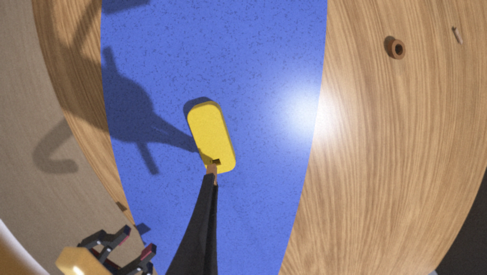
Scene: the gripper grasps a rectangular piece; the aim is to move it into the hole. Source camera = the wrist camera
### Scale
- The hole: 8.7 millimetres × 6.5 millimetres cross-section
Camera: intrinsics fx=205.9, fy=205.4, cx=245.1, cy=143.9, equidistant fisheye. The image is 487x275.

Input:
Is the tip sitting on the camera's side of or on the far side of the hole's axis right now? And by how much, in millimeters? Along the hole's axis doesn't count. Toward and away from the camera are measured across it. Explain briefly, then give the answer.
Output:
Tip at (212, 166), hole at (215, 162)
Gap along the axis ≈ 6.2 mm
Pushed straight in, it lands at (212, 163)
Its miss has a component of 1.1 px away from the camera
Scale that way ≈ 0.95 px/mm
Offset = 1.1 / 0.95 = 1.2 mm
=> 1.2 mm to the far side
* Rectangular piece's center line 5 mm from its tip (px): (211, 169)
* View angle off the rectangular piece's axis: 30°
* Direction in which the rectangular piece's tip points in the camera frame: [-0.10, -0.40, 0.91]
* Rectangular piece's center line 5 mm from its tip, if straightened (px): (211, 169)
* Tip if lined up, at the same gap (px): (215, 166)
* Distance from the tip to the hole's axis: 2.7 mm
